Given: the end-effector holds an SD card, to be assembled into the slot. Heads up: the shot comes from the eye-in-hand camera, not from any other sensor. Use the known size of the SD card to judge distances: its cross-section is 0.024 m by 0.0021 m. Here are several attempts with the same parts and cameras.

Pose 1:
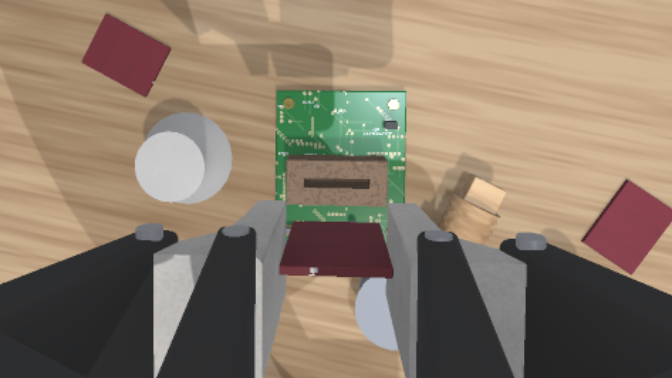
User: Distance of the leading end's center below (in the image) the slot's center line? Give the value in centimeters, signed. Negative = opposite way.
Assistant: 0.00
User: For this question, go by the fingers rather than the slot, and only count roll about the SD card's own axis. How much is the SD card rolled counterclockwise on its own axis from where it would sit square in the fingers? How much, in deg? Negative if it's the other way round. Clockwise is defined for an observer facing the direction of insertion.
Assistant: 0
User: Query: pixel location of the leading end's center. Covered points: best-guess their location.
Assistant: [336, 225]
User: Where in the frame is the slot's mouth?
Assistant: [336, 183]

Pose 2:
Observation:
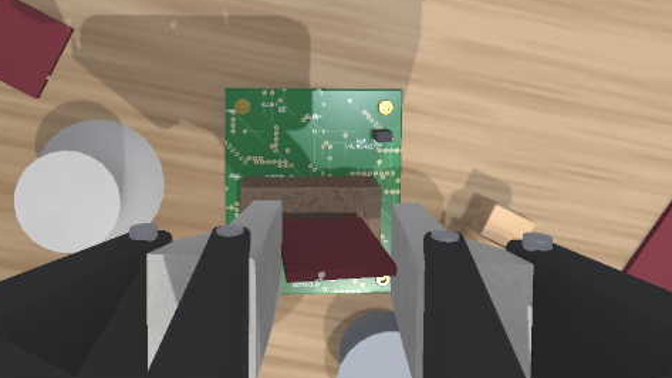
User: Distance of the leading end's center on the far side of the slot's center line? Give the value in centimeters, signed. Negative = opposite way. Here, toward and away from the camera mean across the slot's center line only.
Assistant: 0.07
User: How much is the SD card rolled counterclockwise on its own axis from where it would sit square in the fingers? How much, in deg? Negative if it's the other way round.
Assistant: 0
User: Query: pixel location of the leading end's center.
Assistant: [319, 222]
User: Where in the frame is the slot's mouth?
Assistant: [311, 219]

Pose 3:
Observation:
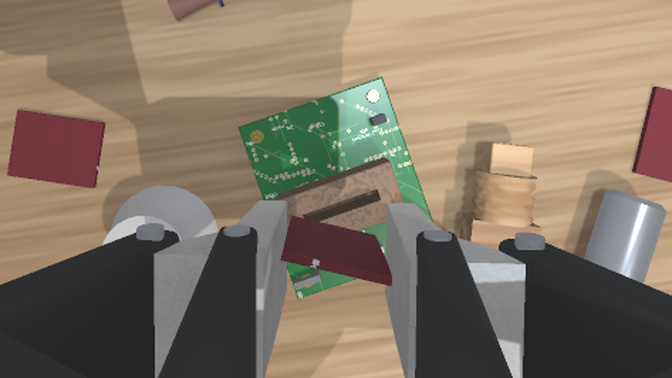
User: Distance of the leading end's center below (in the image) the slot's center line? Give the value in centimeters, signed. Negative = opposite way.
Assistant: 0.11
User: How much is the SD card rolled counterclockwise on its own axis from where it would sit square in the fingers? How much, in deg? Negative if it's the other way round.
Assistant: -12
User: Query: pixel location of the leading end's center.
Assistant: [332, 228]
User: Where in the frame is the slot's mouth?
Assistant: [341, 207]

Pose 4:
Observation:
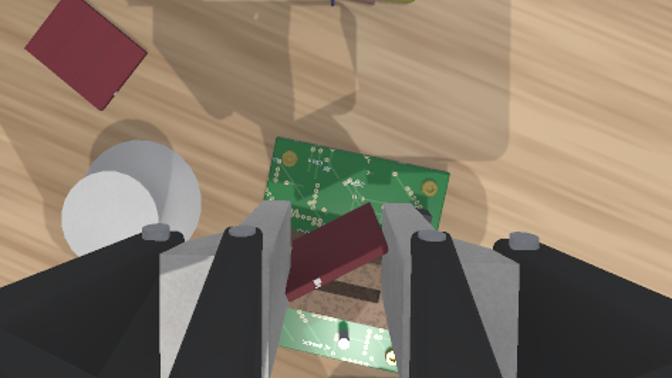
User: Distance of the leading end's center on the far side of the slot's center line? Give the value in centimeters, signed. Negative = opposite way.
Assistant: -1.81
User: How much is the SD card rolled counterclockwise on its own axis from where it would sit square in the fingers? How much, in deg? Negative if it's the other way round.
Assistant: 28
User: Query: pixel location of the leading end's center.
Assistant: [332, 224]
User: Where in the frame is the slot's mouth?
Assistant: [334, 287]

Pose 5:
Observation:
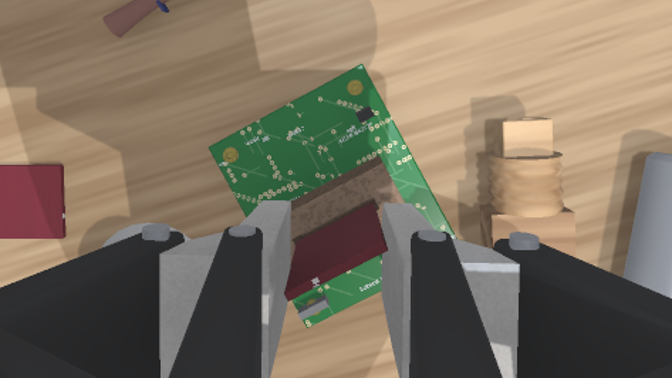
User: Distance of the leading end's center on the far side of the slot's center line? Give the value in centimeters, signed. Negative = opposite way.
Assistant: 0.02
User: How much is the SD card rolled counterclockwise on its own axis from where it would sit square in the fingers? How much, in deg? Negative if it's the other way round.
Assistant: 29
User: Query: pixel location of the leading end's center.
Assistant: [336, 225]
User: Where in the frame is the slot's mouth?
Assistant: [335, 224]

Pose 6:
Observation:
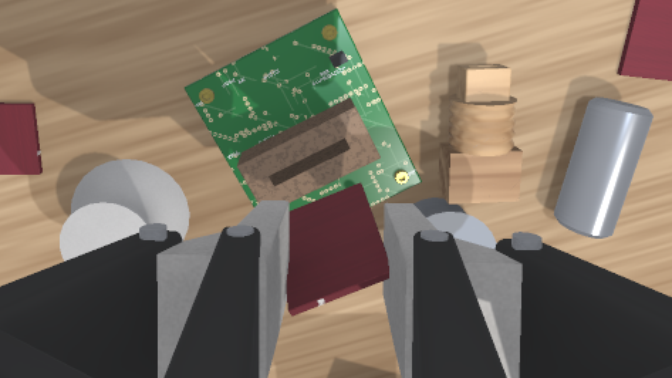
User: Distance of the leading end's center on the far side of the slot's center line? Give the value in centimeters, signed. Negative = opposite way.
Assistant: 0.65
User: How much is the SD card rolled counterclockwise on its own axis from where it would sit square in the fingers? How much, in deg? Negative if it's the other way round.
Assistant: 21
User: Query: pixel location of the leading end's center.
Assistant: [321, 201]
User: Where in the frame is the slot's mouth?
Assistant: [309, 162]

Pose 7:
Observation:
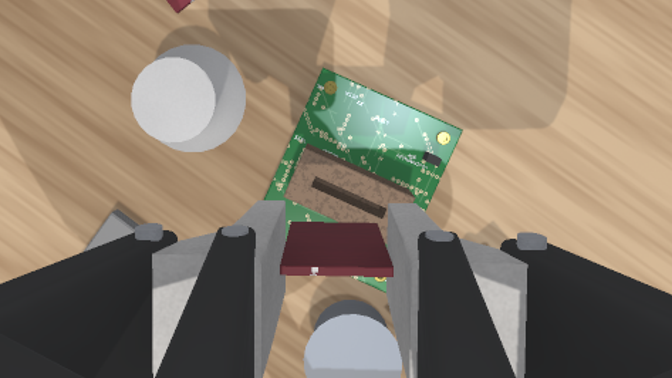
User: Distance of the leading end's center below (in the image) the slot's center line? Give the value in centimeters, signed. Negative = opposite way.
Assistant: 0.24
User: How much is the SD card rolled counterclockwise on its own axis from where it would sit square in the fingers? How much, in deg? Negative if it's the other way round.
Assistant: 0
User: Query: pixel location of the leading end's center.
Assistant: [333, 225]
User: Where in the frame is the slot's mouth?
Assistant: [348, 197]

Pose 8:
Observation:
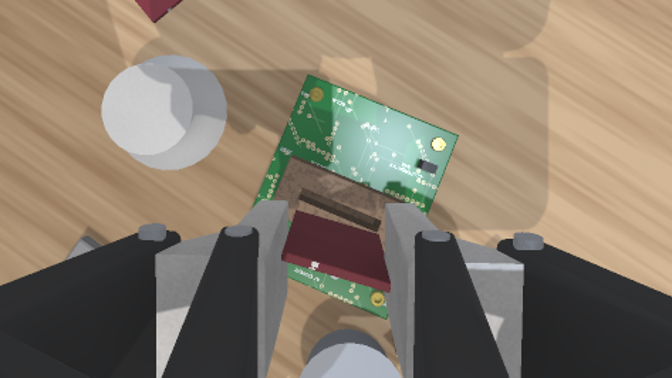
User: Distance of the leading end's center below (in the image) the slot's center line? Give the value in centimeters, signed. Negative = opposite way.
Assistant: 0.25
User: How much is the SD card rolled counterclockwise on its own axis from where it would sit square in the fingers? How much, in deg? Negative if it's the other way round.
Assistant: -15
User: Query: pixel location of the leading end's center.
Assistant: [336, 225]
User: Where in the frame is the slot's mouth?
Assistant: [339, 209]
